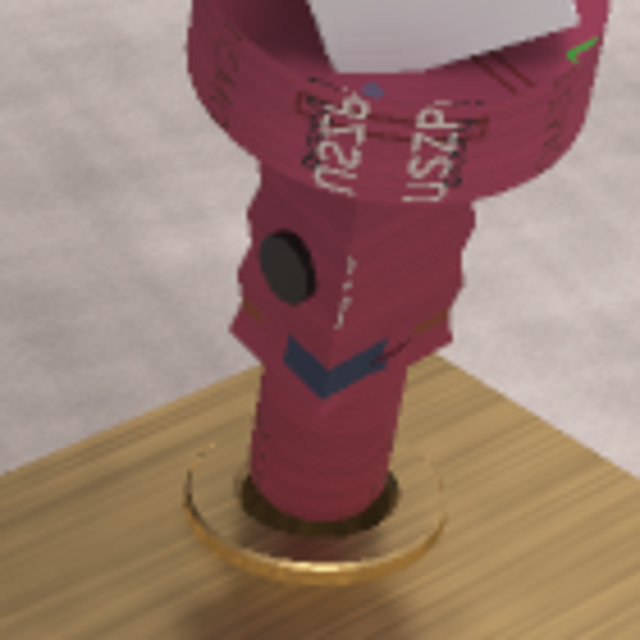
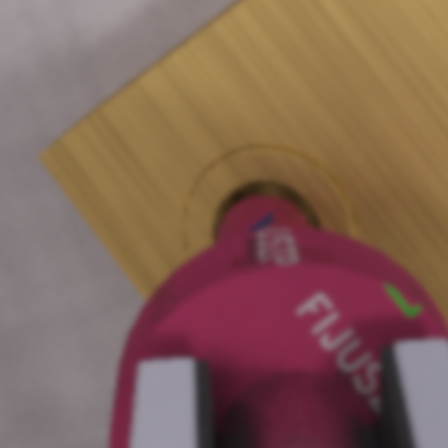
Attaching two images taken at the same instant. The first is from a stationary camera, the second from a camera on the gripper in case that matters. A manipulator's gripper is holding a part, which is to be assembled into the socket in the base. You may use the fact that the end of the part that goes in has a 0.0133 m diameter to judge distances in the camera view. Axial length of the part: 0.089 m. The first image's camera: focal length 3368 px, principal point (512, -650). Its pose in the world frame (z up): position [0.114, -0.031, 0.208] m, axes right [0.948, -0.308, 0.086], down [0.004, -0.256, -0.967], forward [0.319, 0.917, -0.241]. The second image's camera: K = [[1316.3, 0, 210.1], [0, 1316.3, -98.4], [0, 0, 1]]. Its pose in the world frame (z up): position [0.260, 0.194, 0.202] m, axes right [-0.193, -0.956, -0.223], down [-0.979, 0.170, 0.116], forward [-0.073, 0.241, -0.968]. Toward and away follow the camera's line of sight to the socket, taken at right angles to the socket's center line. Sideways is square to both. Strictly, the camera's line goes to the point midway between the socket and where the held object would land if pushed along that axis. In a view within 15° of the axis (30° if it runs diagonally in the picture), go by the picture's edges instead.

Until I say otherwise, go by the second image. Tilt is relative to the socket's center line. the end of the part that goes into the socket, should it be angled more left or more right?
right
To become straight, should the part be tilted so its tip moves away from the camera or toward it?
It should be tilted so its tip moves toward the camera.
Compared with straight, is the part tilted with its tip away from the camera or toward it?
It's tilted with its tip away from the camera.
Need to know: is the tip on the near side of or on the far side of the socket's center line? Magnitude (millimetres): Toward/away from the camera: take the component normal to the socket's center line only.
0.1 mm to the far side
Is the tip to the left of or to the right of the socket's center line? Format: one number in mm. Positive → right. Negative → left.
0.1
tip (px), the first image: (317, 469)
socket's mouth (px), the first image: (316, 488)
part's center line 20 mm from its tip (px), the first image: (345, 311)
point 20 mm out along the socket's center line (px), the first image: (331, 298)
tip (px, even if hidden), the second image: (264, 240)
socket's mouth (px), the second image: (266, 234)
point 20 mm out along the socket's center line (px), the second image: (237, 291)
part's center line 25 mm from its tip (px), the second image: (275, 308)
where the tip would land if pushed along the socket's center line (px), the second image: (267, 235)
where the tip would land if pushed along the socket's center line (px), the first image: (315, 489)
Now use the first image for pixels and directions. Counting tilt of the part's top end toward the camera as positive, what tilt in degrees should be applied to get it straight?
-13°
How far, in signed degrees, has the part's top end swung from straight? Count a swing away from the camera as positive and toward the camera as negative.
-13°
